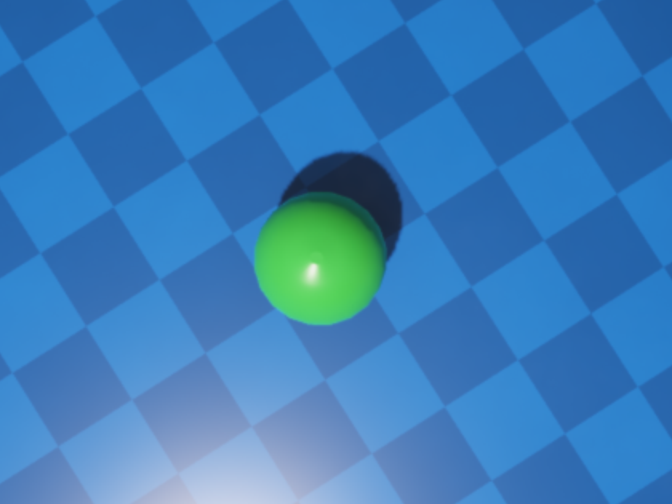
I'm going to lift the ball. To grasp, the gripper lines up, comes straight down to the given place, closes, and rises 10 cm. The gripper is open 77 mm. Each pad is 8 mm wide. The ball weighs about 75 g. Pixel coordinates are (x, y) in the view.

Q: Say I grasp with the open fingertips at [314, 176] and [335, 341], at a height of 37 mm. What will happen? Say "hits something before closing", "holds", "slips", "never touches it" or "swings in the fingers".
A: holds
